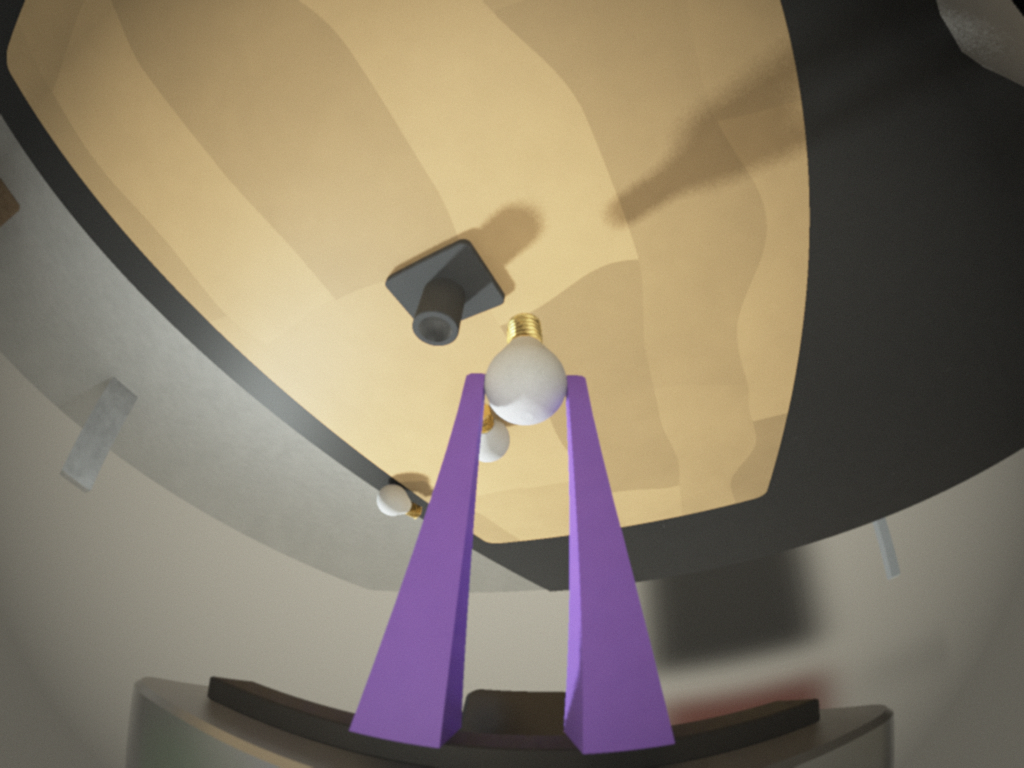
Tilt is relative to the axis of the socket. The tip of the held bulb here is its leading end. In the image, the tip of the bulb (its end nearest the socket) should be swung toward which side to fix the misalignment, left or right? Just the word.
right

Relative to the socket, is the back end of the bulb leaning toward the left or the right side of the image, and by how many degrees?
Toward the right side, 2 degrees

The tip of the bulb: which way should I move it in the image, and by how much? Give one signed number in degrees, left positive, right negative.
-2°

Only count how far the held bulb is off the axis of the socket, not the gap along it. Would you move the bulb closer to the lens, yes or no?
No

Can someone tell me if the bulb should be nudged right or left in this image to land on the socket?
It should be nudged left.

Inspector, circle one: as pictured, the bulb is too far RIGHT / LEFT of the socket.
Right
